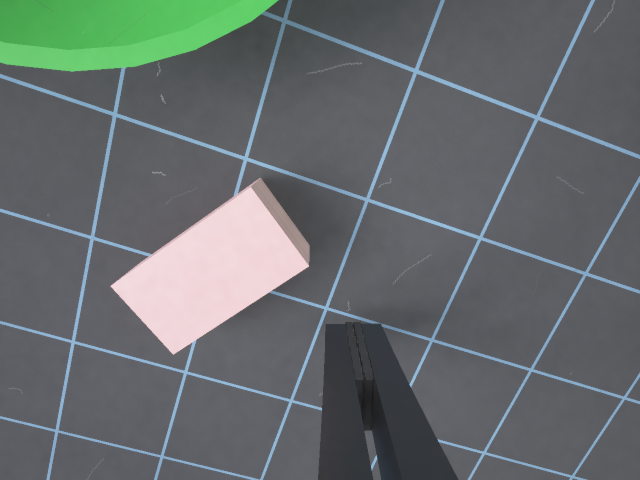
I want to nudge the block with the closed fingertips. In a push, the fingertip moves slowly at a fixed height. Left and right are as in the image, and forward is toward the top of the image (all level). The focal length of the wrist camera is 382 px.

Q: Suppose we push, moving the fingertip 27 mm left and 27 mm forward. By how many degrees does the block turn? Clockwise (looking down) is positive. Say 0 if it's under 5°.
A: -28
